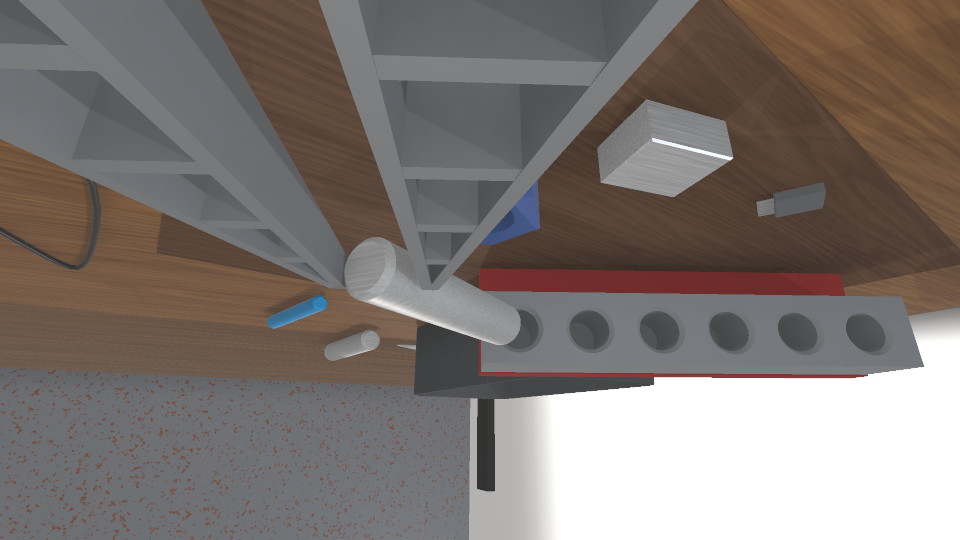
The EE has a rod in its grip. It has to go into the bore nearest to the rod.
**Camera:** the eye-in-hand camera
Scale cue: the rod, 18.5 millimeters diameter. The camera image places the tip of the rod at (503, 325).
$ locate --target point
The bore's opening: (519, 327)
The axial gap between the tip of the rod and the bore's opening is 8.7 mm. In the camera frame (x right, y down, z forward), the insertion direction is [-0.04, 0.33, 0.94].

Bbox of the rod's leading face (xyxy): [488, 309, 518, 341]
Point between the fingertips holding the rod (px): (385, 275)
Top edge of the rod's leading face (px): (502, 309)
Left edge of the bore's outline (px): (498, 327)
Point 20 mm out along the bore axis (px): (524, 317)
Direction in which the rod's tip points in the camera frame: [0.46, 0.28, 0.84]
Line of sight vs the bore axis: 14.1°
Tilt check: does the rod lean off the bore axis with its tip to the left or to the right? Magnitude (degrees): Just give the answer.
29.4° right
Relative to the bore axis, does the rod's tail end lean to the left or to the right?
Left
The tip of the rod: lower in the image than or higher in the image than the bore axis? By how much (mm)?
0.6 mm lower
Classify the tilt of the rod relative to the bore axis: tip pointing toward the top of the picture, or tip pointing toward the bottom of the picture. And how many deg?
1.1° up
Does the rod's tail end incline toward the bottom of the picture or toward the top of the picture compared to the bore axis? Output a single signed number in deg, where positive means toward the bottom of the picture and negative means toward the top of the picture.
1.1
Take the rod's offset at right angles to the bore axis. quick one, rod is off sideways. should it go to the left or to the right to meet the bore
to the right
